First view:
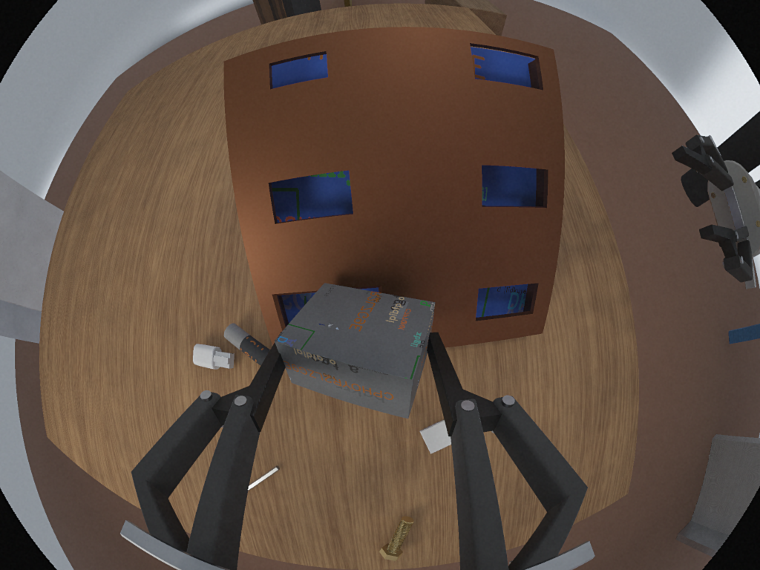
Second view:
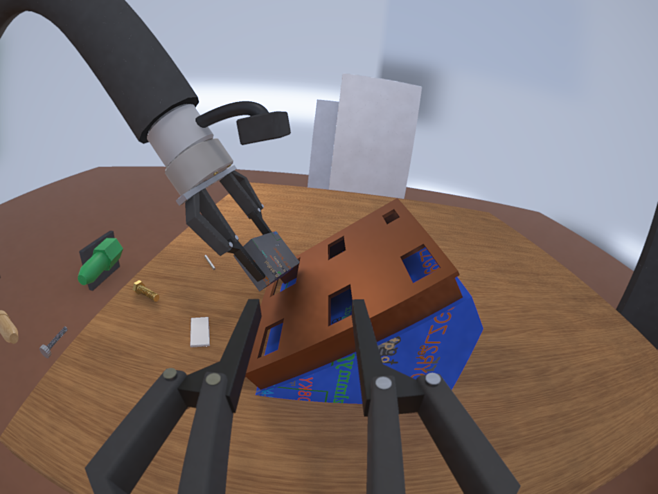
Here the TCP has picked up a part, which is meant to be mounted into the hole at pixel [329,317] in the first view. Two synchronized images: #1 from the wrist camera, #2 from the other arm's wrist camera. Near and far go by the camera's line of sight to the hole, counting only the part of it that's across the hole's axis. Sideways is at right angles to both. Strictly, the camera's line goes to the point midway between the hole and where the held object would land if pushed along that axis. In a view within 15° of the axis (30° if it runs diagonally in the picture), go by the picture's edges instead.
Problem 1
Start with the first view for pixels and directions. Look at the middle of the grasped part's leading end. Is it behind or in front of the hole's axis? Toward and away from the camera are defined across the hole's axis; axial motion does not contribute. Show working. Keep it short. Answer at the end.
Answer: The first view: leading end at (377,314), hole at (329,317)
The second view: leading end at (280,276), hole at (285,275)
Let g be the gap along the axis, d the offset away from the first view's camera, and s the offset to the right in the first view
s ≈ 25.9 mm
In the first view it looks -8.2 mm out along the axis: 0.54 g + 0.83 d - 0.13 s = -8.2
In the second view it looks 3.0 mm out along the axis: 0.94 g + 0.21 d - 0.27 s = 3.0
Solving: g = 14.0 mm, d = -14.9 mm
So: in front
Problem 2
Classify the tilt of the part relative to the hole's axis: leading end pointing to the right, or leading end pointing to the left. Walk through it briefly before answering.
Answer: Leading end at (377,314)
30 mm back along its center line: (355,356)
If it were straight, that would be at (377,350)
The difference has a component of 20.6 px to the left
At about 2.32 px/mm, that's 20.6 / 2.32 = 8.9 mm
Its back end leans asin(8.9 / 30) = 17° that way, so its leading end points to the right
So: right
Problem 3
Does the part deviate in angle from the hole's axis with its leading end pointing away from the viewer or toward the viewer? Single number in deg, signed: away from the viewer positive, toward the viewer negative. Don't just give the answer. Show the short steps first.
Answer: If it were straight, the part would be seen about 30° from end-on
It's seen about 44° from end-on
Its back end leans 44 - 30 = 14° away from the viewer, so its leading end points toward the viewer
So: -14
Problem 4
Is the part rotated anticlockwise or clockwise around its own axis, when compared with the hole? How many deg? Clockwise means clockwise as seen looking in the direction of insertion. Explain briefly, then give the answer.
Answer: Across its leading end, its midline runs from (328,304) to (432,325)
Matched to the hole, that would run from (329,308) to (432,321)
So it's rolled about 5° clockwise
So: clockwise, 5°
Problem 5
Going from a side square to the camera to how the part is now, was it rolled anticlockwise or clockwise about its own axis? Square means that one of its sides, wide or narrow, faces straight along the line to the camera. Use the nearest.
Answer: anticlockwise
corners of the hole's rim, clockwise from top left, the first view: (275,297), (378,289), (382,336), (288,341)
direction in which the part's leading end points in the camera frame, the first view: [0.32, -0.53, 0.78]
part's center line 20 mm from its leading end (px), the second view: (269,261)
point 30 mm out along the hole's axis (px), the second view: (270,256)
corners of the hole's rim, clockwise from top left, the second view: (278,269), (299,258), (294,283), (271,295)
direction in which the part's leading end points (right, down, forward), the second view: [0.61, 0.79, -0.02]
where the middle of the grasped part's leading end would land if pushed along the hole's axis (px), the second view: (288,285)
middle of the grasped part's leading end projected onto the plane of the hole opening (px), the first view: (377,302)
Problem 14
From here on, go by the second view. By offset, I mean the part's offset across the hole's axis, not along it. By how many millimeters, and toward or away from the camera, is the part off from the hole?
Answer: 29.4 mm toward the camera.
